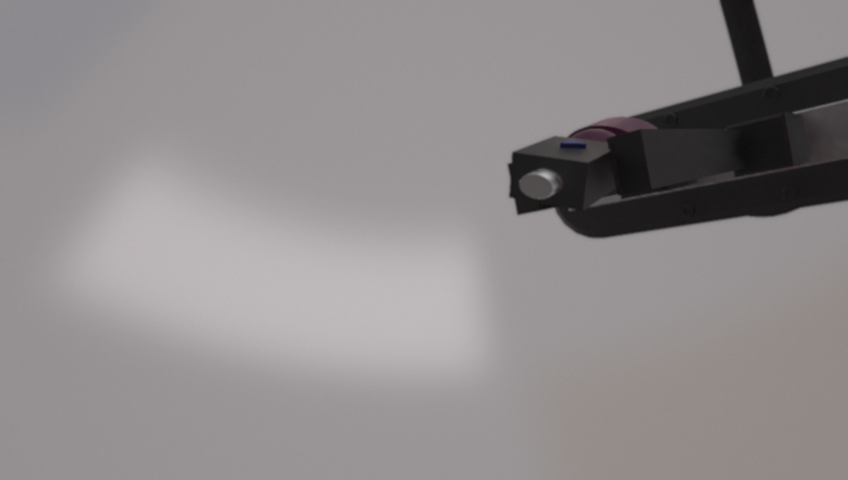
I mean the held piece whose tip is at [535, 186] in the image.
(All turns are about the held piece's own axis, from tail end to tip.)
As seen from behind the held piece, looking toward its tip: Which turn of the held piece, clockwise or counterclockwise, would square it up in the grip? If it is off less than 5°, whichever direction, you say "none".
Clockwise
